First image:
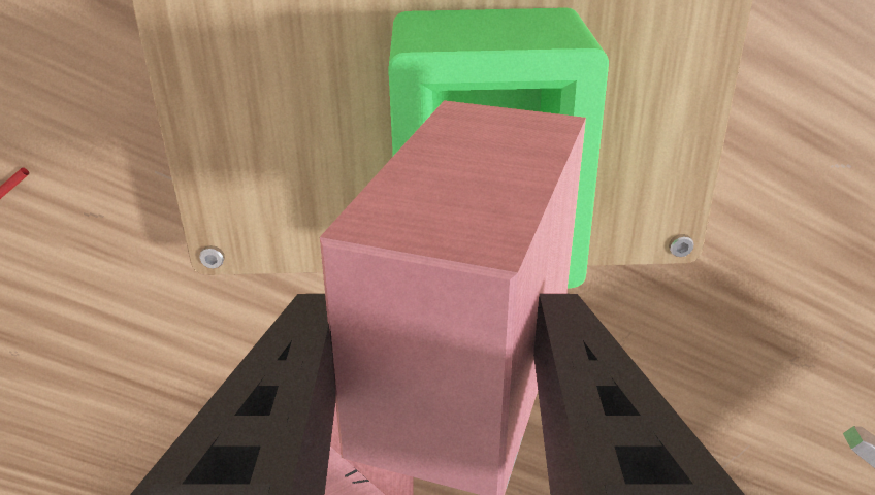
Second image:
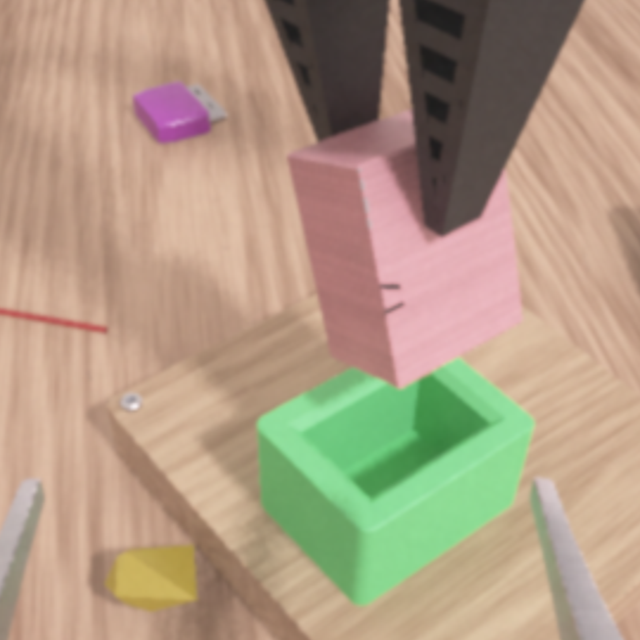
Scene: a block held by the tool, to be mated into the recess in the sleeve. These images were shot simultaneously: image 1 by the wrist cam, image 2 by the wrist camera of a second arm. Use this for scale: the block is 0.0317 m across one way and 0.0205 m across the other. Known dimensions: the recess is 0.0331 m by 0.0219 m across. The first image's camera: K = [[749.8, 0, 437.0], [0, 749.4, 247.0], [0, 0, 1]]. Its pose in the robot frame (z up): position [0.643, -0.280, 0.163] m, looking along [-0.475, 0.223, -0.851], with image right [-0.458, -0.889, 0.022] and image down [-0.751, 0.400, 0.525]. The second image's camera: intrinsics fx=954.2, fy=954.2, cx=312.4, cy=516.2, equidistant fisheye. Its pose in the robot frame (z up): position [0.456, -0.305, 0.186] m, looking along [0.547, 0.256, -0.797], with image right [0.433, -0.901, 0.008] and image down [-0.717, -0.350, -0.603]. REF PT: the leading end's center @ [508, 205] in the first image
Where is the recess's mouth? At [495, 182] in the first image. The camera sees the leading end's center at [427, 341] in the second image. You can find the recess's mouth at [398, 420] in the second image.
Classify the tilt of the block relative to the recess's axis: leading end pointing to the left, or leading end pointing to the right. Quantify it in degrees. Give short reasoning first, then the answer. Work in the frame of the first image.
Leading end at [508, 205]
30 mm back along its center line: [448, 318]
If it were straight, that would be at [534, 326]
The difference has a component of 82.9 px to the left
At about 8.36 px/mm, that's 82.9 / 8.36 = 9.9 mm
Its rear end leans asin(9.9 / 30) = 19° that way, so its leading end points to the right
Final answer: 19 degrees right
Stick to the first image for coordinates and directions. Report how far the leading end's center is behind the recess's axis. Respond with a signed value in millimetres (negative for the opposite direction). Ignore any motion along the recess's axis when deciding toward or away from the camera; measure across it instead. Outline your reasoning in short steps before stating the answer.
The first image: leading end at [508, 205], recess at [495, 182]
The second image: leading end at [427, 341], recess at [398, 420]
Let g be the gap along the axis, d the offset away from the first image's camera, and s the offset to the right in the first image
s ≈ 1.3 mm
In the first image it looks 3.9 mm out along the axis: 0.46 g + 0.89 d - 0.01 s = 3.9
In the second image it looks 15.9 mm out along the axis: 0.68 g - 0.62 d - 0.39 s = 15.9
Solving: g = 19.1 mm, d = -5.5 mm
Final answer: -5.5
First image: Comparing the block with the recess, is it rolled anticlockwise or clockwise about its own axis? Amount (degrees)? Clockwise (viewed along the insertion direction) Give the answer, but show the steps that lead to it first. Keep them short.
Across its leading end, its midline runs from [448, 196] to [571, 215]
Matched to the recess, that would run from [448, 197] to [571, 214]
So it's rolled about 1° clockwise
Final answer: 1 degree clockwise
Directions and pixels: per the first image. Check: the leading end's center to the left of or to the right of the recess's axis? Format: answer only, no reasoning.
Right
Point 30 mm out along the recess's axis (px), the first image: [514, 275]
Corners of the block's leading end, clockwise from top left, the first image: [449, 103], [581, 119], [562, 298], [447, 277]
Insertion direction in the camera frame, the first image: [-0.02, -0.52, 0.85]
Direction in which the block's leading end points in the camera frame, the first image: [0.32, -0.50, 0.81]
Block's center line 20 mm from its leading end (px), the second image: [412, 245]
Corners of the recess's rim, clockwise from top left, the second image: [300, 425], [421, 358], [492, 416], [370, 492]
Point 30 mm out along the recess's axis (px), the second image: [410, 308]
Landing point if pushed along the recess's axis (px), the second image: [418, 409]
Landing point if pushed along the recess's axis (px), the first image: [497, 153]
